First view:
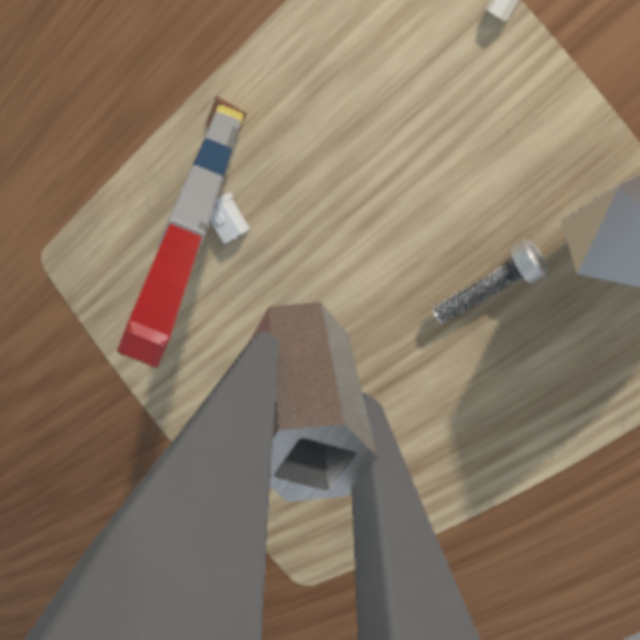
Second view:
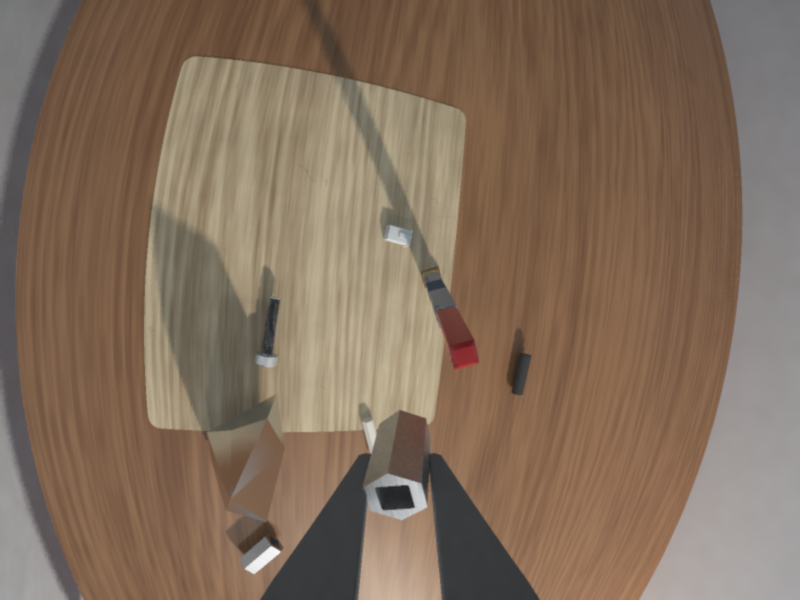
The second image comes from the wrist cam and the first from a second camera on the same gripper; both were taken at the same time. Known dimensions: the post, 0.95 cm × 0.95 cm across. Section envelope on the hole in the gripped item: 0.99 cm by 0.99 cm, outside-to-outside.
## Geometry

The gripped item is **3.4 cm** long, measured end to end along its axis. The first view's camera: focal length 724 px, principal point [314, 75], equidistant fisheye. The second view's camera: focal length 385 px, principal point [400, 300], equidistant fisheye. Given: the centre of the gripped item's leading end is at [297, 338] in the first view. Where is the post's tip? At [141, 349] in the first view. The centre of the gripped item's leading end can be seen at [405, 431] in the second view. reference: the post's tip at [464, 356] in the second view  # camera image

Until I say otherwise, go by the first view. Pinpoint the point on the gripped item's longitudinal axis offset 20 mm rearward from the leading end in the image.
[306, 407]

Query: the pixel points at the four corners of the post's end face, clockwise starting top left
[129, 328], [164, 342], [153, 369], [119, 355]

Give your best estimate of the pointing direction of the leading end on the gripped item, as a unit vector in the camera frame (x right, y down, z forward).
[-0.10, -0.27, 0.96]

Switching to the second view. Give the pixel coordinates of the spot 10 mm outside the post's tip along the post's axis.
[469, 367]

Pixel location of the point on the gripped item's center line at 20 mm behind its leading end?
[399, 467]

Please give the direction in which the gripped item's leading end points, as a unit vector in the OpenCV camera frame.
[0.10, -0.27, 0.96]

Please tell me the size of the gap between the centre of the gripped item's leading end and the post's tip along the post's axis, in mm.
5.9

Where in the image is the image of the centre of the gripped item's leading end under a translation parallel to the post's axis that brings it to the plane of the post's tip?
[405, 423]

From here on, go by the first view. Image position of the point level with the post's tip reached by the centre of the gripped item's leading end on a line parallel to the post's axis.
[298, 322]

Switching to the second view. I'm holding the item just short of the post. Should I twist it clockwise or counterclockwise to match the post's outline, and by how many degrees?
Counterclockwise, 3 degrees.

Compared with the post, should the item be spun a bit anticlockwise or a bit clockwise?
anticlockwise

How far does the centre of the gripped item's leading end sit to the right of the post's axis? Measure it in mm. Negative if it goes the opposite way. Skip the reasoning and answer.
-25.2

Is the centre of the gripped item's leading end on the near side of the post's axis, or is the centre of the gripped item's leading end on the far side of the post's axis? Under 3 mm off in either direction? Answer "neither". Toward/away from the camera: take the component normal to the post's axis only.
Far side

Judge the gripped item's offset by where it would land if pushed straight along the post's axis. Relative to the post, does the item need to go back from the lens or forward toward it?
Forward toward the lens, 22.5 mm.

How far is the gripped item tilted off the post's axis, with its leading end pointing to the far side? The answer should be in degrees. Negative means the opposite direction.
-1

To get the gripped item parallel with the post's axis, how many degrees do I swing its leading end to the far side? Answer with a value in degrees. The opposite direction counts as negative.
1

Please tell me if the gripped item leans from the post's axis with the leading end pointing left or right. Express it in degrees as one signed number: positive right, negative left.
6

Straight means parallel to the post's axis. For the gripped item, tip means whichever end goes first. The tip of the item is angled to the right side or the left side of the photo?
It is angled to the right side.

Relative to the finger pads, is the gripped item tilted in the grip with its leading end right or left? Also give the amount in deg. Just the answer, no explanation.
6 degrees right

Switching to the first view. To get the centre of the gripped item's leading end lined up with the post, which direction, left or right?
Left

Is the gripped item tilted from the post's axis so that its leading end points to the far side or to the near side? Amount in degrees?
0 degrees
